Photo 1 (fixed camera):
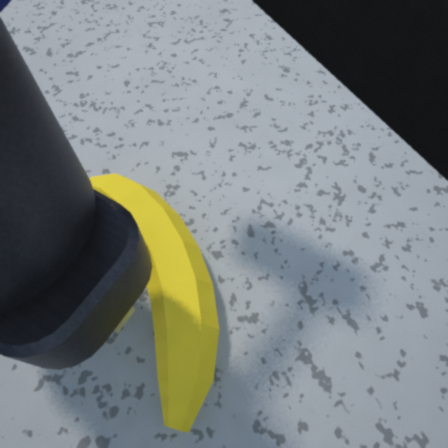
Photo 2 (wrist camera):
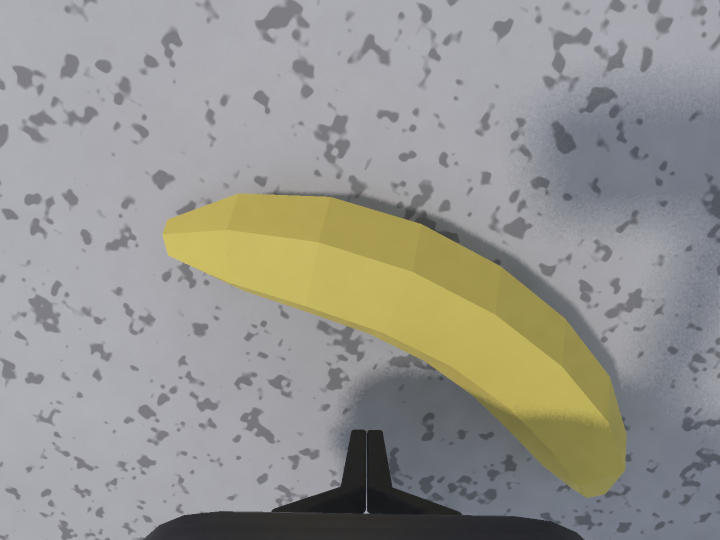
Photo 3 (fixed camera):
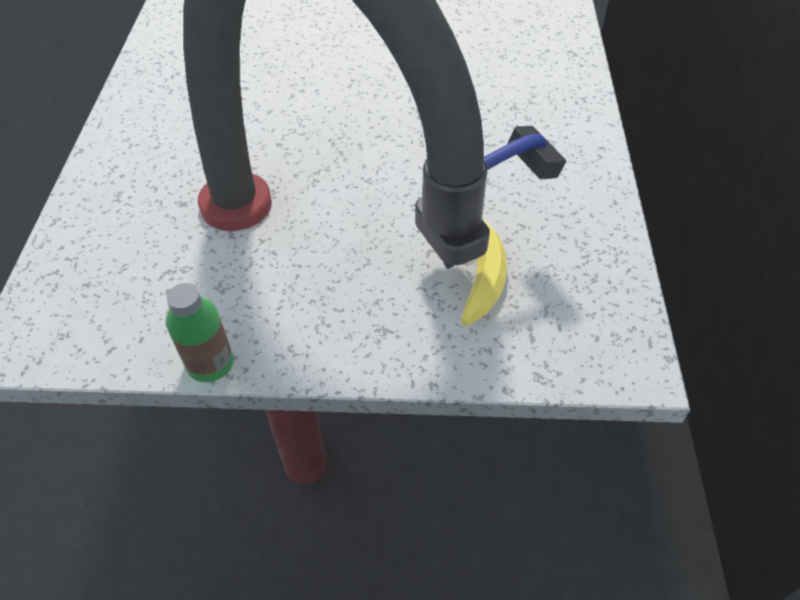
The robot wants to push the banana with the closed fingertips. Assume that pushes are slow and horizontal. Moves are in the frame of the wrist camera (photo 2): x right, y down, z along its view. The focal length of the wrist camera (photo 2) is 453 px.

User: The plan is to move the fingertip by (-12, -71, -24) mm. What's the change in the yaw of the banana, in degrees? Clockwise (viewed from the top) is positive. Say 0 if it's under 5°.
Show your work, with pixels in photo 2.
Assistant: The push goes from (366, 442) to (322, 195).
In photo 2, it goes mostly up.
The center of mass is at (446, 332).
The push's line passes left of the center of mass.
Pushing up, left of the center of mass, turns it clockwise.
Answer: 27
